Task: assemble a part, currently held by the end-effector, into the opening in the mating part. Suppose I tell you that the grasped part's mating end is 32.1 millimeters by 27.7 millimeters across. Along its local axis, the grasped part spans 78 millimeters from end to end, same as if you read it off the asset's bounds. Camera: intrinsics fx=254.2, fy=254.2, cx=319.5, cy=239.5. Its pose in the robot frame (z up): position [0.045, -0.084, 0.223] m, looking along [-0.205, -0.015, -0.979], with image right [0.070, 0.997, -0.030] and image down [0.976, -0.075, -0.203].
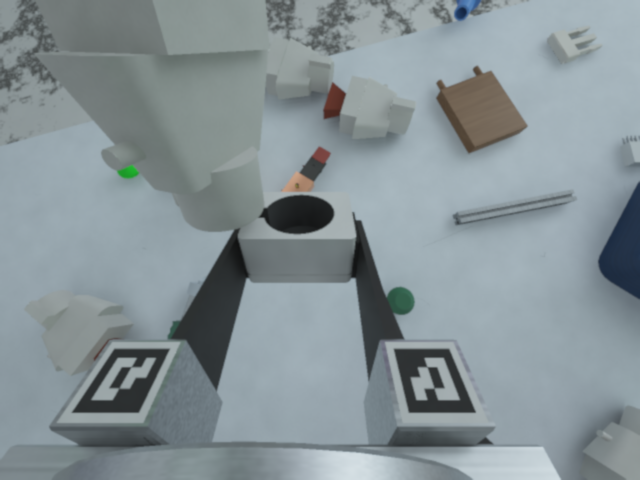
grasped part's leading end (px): [226, 210]
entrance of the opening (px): [299, 212]
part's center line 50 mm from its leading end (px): [180, 31]
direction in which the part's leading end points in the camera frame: [-0.01, 0.79, 0.62]
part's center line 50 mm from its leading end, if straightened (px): [175, 31]
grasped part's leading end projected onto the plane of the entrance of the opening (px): [229, 223]

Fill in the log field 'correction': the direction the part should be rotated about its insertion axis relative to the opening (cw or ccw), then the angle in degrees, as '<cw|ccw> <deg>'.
ccw 17.2

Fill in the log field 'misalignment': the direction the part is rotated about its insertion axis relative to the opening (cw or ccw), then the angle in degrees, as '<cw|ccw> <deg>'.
cw 17.2

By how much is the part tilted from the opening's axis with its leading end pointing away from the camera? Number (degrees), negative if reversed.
-1.6

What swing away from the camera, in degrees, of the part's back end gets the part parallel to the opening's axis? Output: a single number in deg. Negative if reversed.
-1.6

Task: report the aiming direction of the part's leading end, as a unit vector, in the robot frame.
[0.64, -0.08, -0.77]

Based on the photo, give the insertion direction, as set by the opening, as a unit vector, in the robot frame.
[0.62, -0.07, -0.79]

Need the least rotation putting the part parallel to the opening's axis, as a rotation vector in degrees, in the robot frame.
[1, 2, 0]

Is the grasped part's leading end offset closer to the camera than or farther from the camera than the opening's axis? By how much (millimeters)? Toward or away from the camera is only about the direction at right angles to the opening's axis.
closer, 0.8 mm
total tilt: 1.9°
